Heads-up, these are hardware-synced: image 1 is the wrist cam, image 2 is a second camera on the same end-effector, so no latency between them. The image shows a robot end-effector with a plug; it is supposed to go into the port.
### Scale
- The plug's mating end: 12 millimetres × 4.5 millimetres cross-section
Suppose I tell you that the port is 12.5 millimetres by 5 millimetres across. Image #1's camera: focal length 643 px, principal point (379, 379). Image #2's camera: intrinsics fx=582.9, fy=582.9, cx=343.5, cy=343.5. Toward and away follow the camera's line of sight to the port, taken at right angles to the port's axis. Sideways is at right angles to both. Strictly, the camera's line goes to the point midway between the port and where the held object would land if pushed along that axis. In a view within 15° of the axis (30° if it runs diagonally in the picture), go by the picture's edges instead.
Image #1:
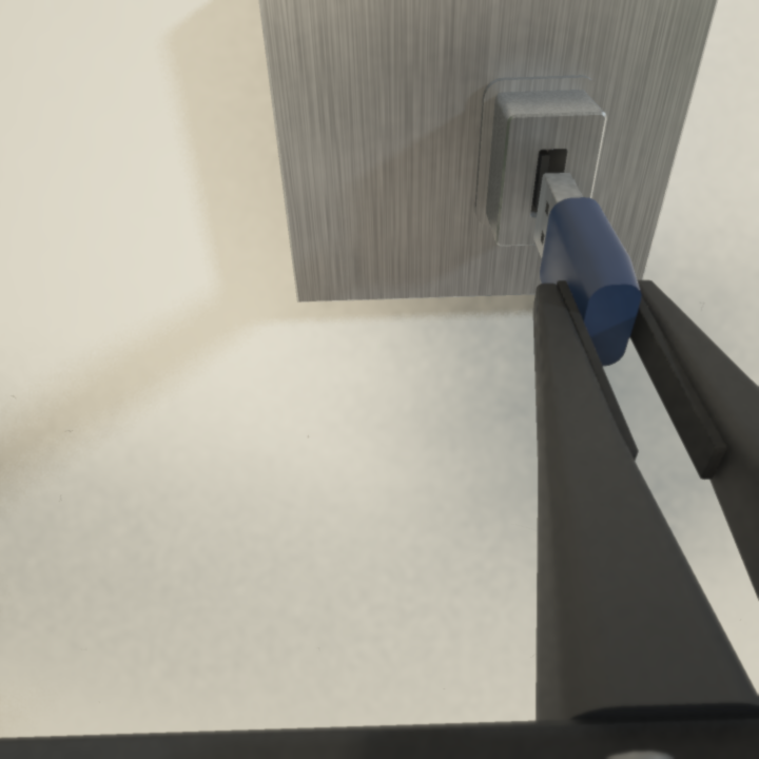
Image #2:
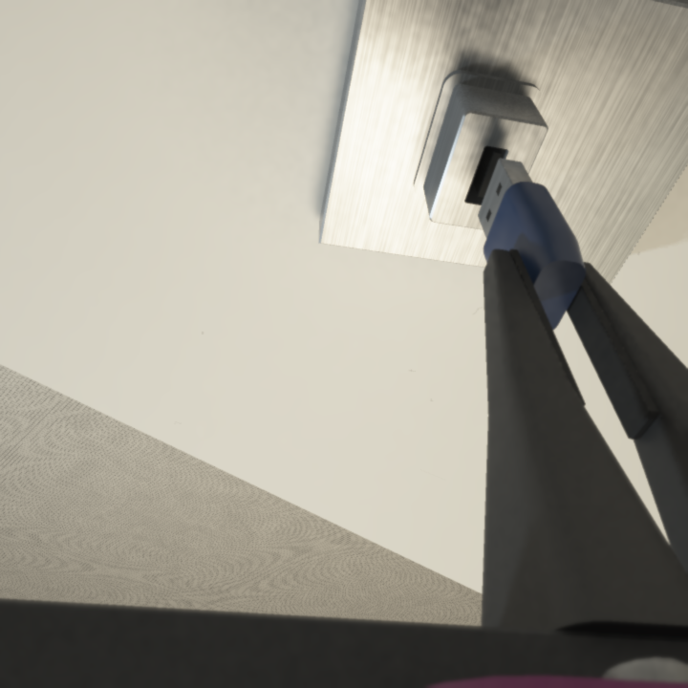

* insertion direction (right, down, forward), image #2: [-0.01, -0.70, 0.71]
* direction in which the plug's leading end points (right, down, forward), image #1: [-0.02, -0.67, 0.74]

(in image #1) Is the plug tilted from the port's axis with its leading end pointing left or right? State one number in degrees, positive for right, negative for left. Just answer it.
2

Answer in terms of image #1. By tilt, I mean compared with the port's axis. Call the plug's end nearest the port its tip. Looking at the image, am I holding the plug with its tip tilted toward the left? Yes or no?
No
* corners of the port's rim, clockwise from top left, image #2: (484, 145), (509, 149), (486, 206), (463, 202)
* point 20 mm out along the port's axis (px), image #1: (577, 236)
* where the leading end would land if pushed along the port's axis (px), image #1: (542, 190)
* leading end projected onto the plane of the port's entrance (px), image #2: (492, 172)

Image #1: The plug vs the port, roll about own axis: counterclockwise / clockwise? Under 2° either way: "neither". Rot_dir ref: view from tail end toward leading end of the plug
neither
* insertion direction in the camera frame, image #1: [-0.02, -0.64, 0.77]

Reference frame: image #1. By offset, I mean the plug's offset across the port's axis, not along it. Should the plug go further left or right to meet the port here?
right
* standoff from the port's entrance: 6.5 mm
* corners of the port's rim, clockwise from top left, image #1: (538, 149), (568, 148), (557, 216), (529, 217)
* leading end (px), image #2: (498, 189)
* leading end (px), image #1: (550, 206)
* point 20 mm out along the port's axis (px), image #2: (507, 234)
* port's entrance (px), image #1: (548, 184)
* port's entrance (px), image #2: (485, 177)

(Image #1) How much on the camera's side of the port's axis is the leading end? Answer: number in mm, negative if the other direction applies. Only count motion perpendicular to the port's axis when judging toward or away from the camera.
-0.5
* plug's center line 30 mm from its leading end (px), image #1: (599, 310)

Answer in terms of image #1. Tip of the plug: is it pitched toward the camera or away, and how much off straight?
Toward, 2°

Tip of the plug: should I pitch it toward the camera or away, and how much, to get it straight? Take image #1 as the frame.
Away, 2°

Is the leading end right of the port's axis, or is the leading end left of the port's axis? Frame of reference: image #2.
right
